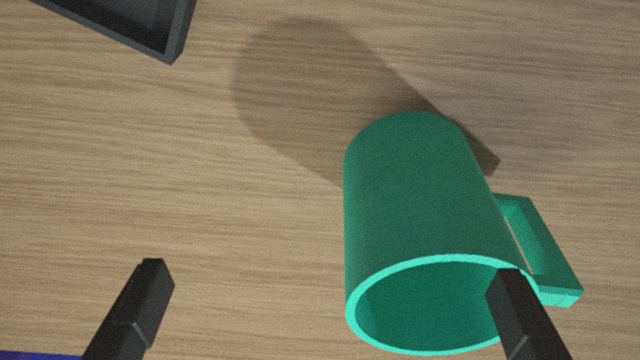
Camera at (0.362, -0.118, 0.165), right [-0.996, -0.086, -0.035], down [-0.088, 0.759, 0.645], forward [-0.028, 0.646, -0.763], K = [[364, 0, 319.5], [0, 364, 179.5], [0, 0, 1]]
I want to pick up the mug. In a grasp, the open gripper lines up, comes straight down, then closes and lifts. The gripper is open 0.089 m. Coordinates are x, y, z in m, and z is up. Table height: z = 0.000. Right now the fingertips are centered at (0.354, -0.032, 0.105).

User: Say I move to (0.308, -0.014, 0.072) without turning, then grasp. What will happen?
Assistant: It's held firmly, and lifts cleanly.

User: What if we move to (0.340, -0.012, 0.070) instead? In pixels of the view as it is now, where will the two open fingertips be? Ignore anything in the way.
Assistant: (248, 230) and (478, 236)

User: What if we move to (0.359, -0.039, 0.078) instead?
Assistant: (180, 190) and (457, 196)

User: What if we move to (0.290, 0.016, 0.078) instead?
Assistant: (363, 299) and (575, 305)
